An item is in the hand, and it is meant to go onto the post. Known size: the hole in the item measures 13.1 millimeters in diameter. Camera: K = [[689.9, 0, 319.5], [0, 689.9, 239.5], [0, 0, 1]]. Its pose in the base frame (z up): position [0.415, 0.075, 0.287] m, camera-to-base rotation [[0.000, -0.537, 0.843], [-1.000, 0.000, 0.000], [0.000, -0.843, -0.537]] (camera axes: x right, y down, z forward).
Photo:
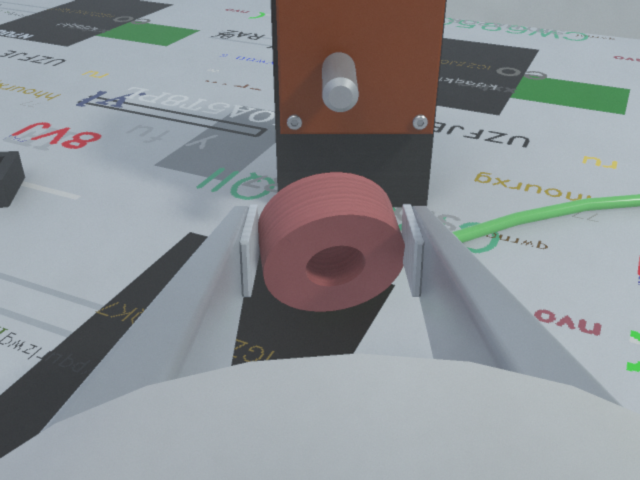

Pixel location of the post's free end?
(340, 97)
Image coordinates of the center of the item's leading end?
(325, 223)
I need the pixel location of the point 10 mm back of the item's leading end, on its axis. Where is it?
(333, 256)
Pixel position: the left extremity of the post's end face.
(328, 97)
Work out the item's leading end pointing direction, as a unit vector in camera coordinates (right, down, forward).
[-0.17, -0.72, 0.67]
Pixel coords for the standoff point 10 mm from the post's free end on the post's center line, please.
(341, 108)
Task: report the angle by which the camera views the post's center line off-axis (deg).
21
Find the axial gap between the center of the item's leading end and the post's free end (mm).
79.1
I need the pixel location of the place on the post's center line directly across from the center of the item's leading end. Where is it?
(349, 223)
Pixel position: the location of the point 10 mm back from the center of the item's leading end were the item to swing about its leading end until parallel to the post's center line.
(325, 247)
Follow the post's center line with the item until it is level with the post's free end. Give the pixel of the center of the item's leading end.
(323, 96)
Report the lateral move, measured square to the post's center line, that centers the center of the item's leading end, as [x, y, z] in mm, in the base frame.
[0.0, -5.5, -0.1]
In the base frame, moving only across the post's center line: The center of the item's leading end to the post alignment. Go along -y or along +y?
-y
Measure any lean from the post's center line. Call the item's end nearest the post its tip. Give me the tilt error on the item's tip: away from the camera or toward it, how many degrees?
Toward the camera, 15°
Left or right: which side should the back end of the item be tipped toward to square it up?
Left
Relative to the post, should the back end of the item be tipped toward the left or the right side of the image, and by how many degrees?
Toward the left side, 9 degrees
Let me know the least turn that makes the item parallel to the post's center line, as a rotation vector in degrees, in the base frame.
[0, 14, -10]
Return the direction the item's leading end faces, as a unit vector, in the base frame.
[0.95, 0.17, 0.25]
